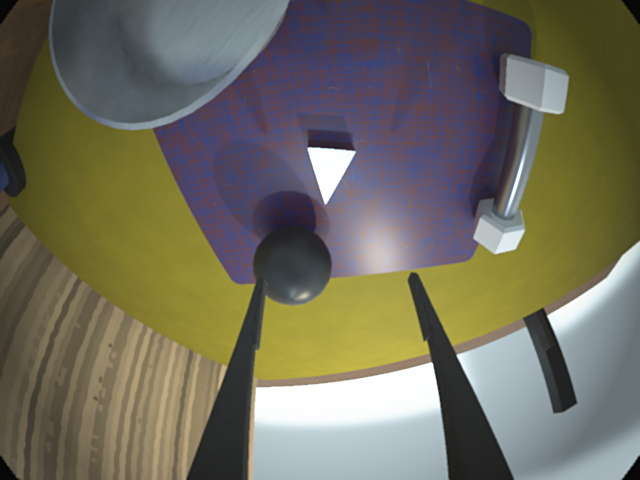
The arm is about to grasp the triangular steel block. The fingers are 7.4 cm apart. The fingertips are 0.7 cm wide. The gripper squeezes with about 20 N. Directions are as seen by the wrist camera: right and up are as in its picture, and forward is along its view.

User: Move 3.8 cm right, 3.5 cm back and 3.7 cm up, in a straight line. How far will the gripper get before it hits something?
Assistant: All the way

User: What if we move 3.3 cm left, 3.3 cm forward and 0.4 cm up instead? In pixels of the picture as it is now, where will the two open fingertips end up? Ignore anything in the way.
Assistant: [229, 265] and [341, 263]
